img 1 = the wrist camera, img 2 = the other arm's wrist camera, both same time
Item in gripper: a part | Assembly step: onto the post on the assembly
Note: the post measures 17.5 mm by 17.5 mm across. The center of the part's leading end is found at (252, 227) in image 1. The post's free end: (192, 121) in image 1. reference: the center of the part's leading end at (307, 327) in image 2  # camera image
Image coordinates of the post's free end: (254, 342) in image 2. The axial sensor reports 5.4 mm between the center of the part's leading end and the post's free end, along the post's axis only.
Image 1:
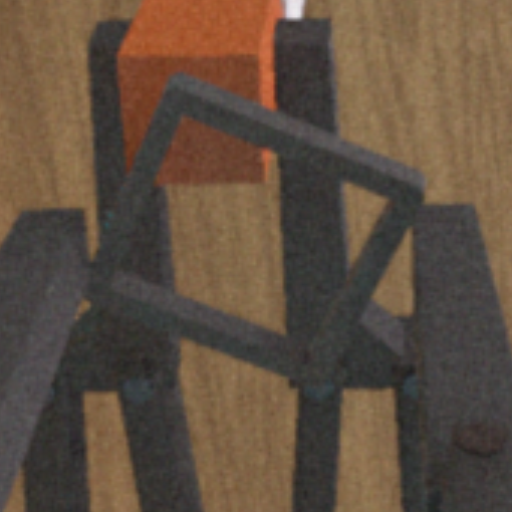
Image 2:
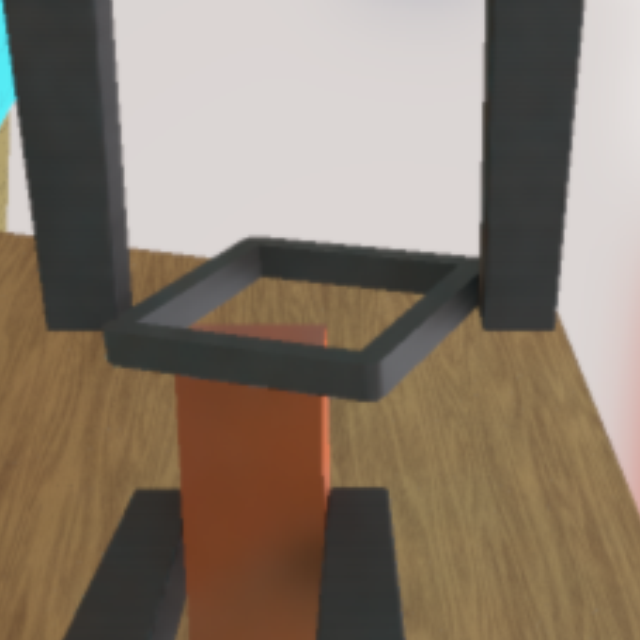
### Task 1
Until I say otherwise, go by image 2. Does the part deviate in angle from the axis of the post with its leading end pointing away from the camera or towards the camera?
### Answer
Away
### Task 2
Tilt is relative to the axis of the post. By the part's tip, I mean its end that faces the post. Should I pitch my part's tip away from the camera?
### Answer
No.
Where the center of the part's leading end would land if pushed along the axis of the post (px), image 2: (308, 372)
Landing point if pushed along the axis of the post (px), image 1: (255, 208)
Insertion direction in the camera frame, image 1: [0.00, -0.39, 0.92]
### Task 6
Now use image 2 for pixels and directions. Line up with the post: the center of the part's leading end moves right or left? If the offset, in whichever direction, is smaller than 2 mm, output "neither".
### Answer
Left
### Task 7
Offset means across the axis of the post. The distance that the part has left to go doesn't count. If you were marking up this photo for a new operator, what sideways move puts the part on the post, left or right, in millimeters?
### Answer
Left, 6 mm
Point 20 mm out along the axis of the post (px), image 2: (248, 181)
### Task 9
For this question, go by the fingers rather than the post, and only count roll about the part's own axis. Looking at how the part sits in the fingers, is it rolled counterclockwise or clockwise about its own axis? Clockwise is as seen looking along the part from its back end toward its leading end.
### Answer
Clockwise
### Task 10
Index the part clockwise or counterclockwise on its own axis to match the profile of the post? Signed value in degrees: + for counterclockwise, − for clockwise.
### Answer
+24.8
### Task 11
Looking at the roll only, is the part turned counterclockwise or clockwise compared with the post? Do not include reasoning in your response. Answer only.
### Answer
Clockwise
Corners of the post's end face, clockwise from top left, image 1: (117, 56), (259, 54), (265, 183), (128, 185)
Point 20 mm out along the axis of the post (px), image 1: (172, 188)
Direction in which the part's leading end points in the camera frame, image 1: [0.05, -0.49, 0.87]
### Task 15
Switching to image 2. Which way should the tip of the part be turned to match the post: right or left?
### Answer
Left
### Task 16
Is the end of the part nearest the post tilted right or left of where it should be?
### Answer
right
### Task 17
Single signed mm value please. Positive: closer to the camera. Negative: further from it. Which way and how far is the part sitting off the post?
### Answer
13
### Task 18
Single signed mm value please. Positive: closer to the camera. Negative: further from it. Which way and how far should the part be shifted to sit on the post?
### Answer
-13
